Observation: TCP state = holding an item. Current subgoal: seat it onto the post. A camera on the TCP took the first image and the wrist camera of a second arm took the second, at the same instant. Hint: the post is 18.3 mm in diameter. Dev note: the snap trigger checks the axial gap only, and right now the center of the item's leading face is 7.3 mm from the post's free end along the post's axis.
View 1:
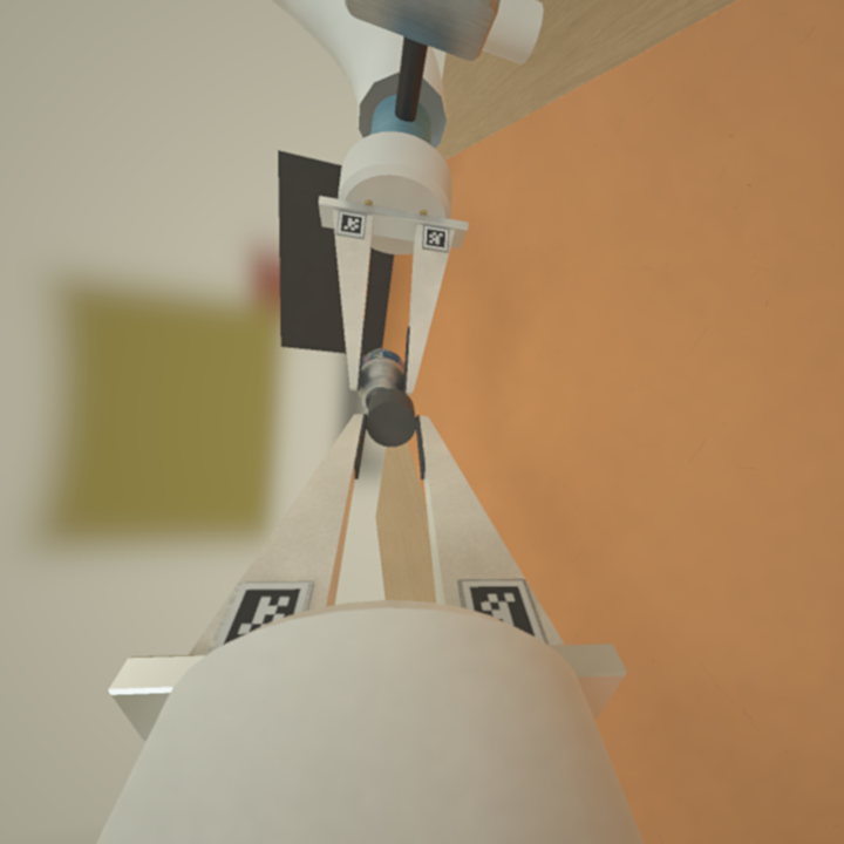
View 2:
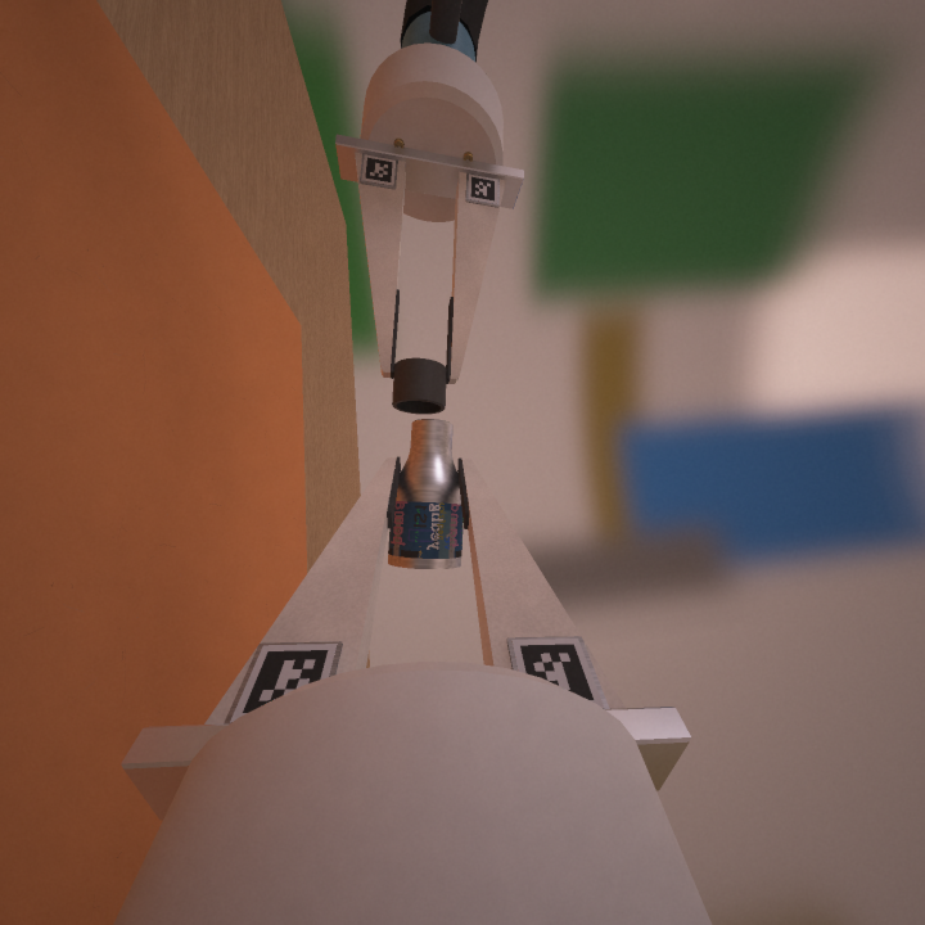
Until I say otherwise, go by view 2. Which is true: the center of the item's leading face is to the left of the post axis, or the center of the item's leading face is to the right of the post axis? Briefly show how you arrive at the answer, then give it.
Leading end at [418, 407], post at [432, 423]
Gap along the axis ≈ 7.3 mm
Pushed straight on, it lands at [417, 423]
Its miss has a component of 14.6 px to the left
Scale that way ≈ 2.25 px/mm
Offset = 14.6 / 2.25 = 6.5 mm
Answer: left

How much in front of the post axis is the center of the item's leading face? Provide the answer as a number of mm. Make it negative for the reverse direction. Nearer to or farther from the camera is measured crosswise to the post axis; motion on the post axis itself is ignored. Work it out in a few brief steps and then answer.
View 2: leading end at [418, 407], post at [432, 423]
View 1: leading end at [391, 410], post at [379, 402]
Let g be the gap along the axis, d the offset away from view 2's camera, and s the offset to the right in view 2
s ≈ -6.5 mm
In view 2 it looks 6.9 mm out along the axis: 0.97 g - 0.23 d = 6.9
In view 1 it looks 3.2 mm out along the axis: 0.36 g + 0.93 d + 0.04 s = 3.2
Solving: g = 7.3 mm, d = 0.9 mm
Answer: -0.9

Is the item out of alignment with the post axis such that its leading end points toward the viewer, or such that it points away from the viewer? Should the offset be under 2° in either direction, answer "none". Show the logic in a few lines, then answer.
Leading end at [418, 407]
10 mm back along its center line: [419, 386]
If it were straight, that would be at [420, 386]
The difference has a component of 0.1 px away from the viewer
At about 0.71 px/mm, that's 0.1 / 0.71 = 0.1 mm
Its back end leans asin(0.1 / 10) = 1° that way, so its leading end points toward the viewer
Answer: none

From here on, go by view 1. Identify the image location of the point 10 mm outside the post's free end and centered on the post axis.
[378, 409]

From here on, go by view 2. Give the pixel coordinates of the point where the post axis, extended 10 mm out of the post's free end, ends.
[433, 402]

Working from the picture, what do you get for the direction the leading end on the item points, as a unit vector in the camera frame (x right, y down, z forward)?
[-0.03, 0.99, -0.14]

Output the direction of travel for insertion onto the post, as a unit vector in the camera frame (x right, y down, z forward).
[-0.04, 0.99, -0.13]

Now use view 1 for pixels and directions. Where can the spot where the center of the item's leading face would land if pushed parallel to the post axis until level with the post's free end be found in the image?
[391, 405]

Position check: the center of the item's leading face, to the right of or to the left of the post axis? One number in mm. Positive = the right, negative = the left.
+6.5

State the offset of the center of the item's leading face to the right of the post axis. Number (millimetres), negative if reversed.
+6.5
